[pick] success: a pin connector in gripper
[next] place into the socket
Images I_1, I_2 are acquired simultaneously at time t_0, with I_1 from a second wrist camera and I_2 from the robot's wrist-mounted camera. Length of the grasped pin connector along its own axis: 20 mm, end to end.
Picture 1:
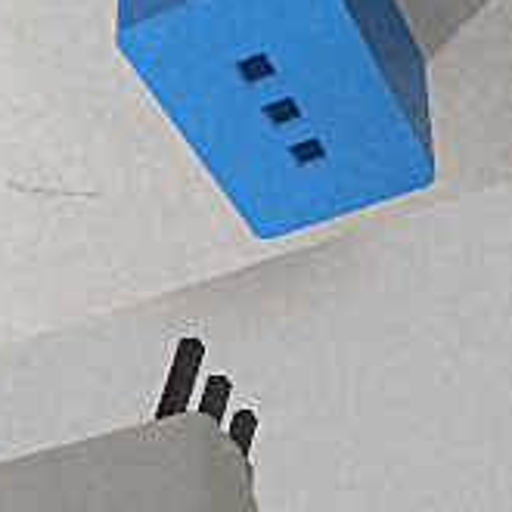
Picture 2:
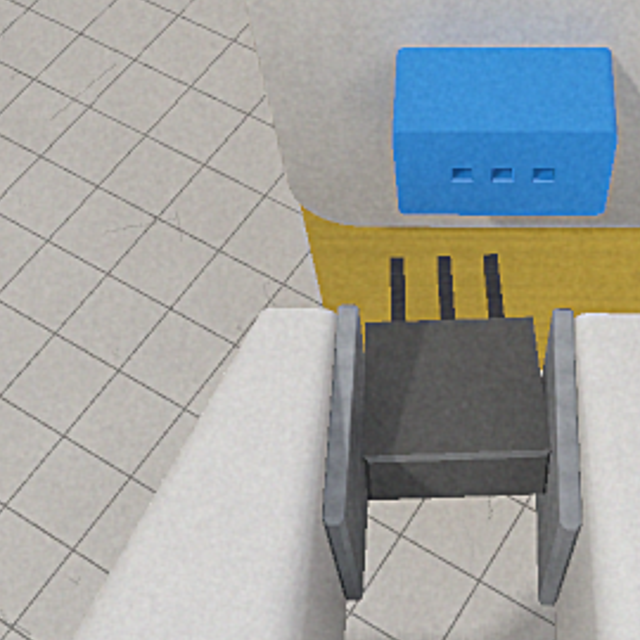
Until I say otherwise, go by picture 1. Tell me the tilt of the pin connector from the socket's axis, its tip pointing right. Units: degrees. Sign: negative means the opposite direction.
15

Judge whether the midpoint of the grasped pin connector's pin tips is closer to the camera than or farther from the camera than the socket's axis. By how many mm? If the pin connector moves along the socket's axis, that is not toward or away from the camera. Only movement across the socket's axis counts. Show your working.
Picture 1: tip at (220, 380), socket at (284, 113)
Picture 2: tip at (443, 260), socket at (502, 175)
Let g be the gap along the axis, d the offset away from picture 1's camera, and s the offset to the right in picture 1
s ≈ -3.7 mm
In picture 1 it looks 13.9 mm out along the axis: 0.71 g + 0.7 d + 0.02 s = 13.9
In picture 2 it looks 6.3 mm out along the axis: 0.79 g - 0.27 d + 0.55 s = 6.3
Solving: g = 12.9 mm, d = 6.9 mm
Answer: Farther, 6.9 mm

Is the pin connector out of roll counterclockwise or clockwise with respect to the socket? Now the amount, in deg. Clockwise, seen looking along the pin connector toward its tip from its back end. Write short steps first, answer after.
Across its tip, its midline runs from (212, 380) to (228, 380)
Matched to the socket, that would run from (212, 381) to (228, 380)
So it's rolled about 1° clockwise
Answer: Clockwise, 1 degree

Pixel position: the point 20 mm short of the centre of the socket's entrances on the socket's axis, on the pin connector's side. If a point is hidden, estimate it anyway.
(293, 418)

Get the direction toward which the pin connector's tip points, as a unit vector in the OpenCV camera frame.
[0.28, -0.87, 0.40]

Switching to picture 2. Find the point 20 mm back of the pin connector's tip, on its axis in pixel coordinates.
(457, 473)

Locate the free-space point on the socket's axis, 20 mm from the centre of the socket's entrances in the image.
(504, 382)

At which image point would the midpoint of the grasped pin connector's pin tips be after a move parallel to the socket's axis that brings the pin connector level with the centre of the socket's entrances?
(446, 127)

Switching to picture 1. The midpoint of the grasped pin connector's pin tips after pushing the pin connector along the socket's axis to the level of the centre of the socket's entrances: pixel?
(220, 200)

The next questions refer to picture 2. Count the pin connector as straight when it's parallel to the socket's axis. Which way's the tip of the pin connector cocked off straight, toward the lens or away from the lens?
Away

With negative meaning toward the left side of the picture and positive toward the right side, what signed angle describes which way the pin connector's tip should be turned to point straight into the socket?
+4°

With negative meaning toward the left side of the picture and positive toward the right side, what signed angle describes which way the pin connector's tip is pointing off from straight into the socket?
-4°
